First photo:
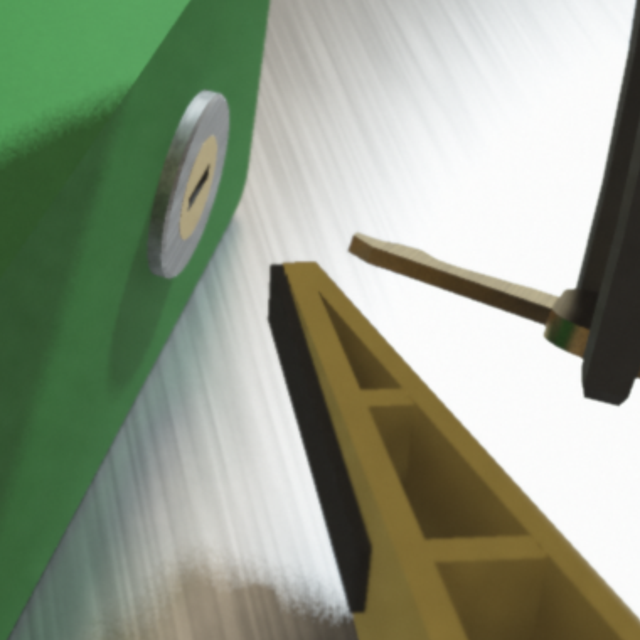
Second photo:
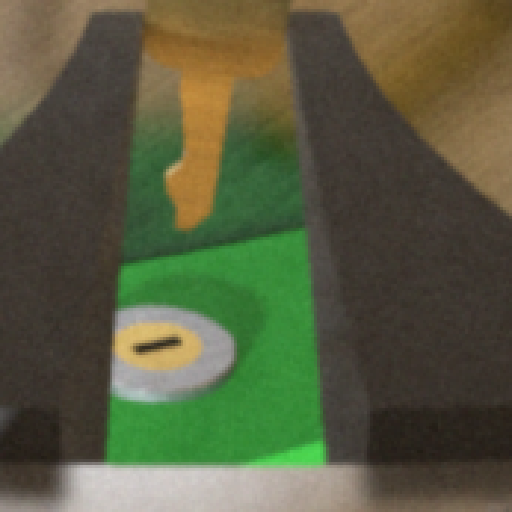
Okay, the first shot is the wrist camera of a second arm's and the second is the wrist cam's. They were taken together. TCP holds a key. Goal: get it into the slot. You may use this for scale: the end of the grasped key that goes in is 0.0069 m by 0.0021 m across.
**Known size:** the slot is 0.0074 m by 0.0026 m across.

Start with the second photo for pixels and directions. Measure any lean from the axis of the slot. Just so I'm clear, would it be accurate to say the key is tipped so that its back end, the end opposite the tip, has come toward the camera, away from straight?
No
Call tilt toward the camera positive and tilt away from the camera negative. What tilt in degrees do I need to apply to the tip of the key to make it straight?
-2.5°
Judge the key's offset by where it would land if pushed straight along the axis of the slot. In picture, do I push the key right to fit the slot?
No
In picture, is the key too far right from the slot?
Yes
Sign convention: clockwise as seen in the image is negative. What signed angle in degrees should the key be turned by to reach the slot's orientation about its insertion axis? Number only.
28.4
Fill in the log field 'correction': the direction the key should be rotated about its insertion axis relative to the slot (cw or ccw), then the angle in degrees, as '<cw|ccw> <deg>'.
ccw 28.4
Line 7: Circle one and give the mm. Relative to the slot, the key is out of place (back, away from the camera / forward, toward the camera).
Back, away from the camera, 1 mm
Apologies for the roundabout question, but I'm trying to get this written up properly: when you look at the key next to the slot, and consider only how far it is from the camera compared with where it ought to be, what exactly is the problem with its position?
It's too far from the camera
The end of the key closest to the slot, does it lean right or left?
It leans left.
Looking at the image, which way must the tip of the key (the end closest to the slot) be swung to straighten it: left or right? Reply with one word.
right
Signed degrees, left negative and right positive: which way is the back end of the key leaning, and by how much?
+5.3°
